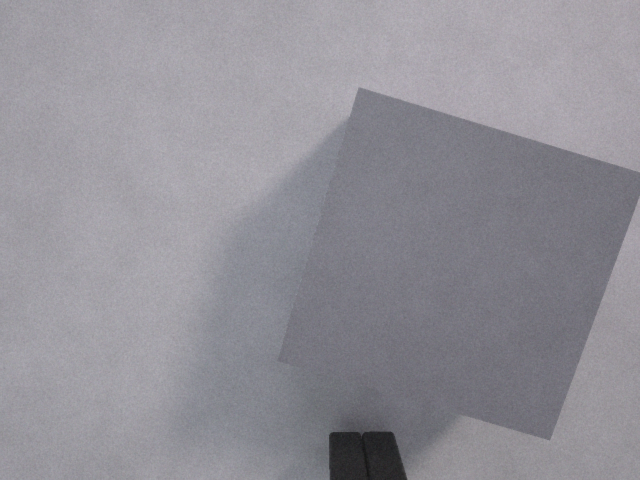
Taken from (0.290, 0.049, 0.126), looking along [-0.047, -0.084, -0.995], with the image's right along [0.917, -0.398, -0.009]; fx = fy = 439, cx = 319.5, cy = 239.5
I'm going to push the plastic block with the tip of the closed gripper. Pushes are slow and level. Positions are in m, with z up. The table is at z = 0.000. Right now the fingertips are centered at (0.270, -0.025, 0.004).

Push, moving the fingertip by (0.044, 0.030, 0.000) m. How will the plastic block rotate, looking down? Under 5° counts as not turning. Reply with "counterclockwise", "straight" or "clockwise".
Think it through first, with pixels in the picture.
The push goes from (361, 459) to (463, 306).
In the picture, it goes mostly up.
The center of mass is at (438, 260). Projected to the push's height, it's at (428, 254).
The push's line passes right of the center of mass.
Pushing up, right of the center of mass, turns it counterclockwise.
Answer: counterclockwise
